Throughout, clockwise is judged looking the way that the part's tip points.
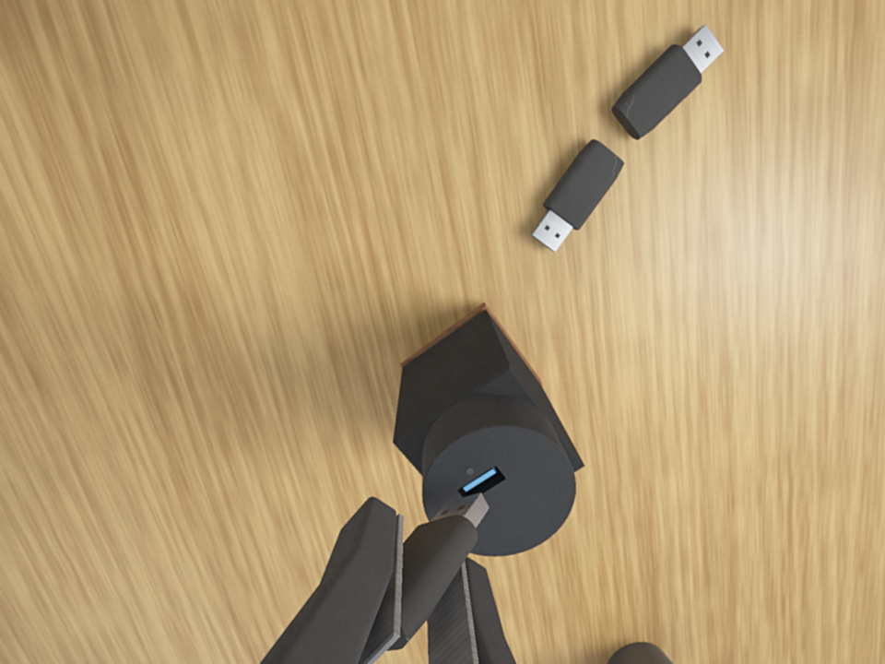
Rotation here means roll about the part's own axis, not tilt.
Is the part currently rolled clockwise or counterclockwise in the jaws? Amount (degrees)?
14° clockwise
